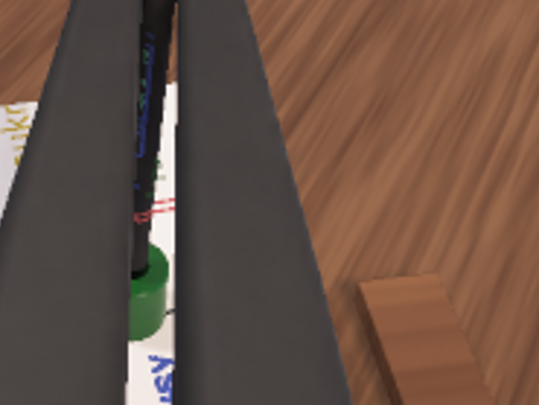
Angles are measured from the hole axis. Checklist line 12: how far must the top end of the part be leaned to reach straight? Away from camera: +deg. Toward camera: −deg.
-6°

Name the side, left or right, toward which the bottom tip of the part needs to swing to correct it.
right
